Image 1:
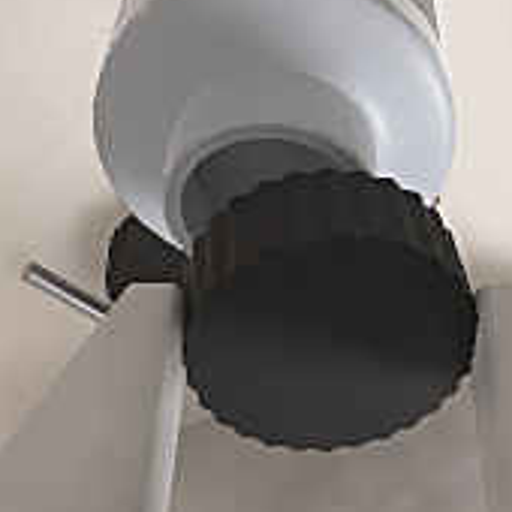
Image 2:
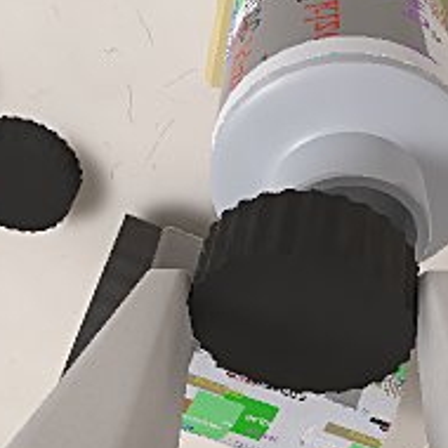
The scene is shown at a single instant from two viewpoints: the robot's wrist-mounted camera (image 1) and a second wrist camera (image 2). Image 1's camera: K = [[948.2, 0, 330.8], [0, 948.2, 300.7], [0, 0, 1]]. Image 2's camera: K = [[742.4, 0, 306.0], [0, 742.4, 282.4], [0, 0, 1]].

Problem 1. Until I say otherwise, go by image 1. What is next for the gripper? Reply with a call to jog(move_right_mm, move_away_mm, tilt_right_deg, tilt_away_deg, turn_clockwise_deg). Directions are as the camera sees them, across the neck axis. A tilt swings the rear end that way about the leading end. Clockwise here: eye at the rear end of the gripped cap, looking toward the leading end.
jog(-7.2, -2.7, -6, 5, 0)
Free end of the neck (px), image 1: (270, 211)
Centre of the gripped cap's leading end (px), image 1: (321, 284)
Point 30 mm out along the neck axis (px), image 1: (258, 382)
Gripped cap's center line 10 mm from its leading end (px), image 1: (330, 337)
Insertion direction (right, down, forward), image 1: [0.00, -0.71, 0.70]
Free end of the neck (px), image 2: (349, 239)
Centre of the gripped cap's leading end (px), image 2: (309, 269)
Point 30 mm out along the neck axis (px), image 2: (356, 372)
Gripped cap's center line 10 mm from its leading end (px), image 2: (302, 316)
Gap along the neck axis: 11 mm
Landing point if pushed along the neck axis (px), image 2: (309, 226)
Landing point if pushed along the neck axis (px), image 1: (322, 229)

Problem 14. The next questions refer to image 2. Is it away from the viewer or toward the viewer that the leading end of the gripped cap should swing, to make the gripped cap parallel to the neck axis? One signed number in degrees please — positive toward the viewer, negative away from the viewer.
-4.0

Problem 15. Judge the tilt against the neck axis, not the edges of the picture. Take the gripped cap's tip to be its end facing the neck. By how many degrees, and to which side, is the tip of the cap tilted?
6.8° to the right

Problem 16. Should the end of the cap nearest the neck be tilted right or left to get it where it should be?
left
